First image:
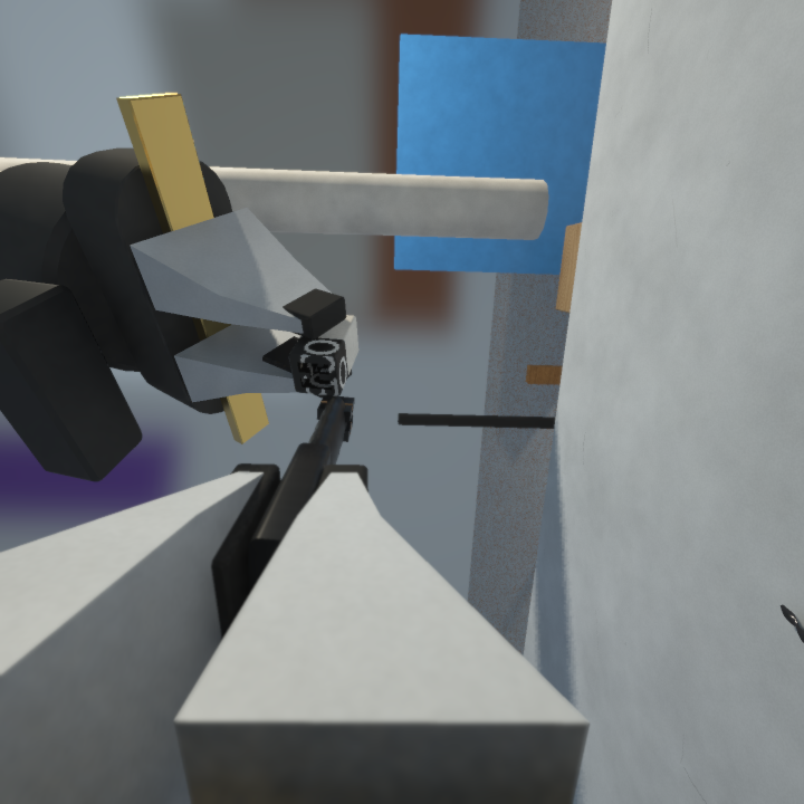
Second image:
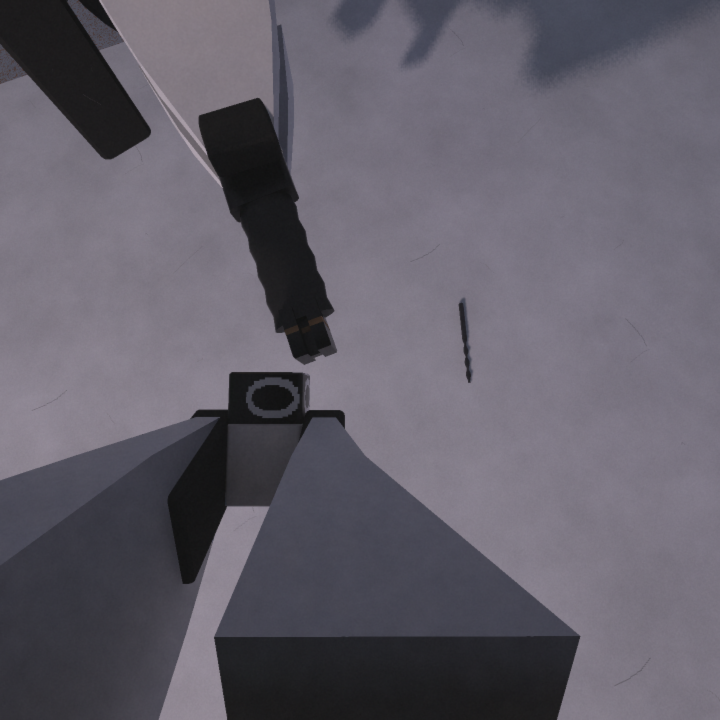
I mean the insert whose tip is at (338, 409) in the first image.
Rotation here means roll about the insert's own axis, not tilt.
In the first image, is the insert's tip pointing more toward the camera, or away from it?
away
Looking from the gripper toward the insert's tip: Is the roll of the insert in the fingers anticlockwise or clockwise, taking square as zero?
clockwise
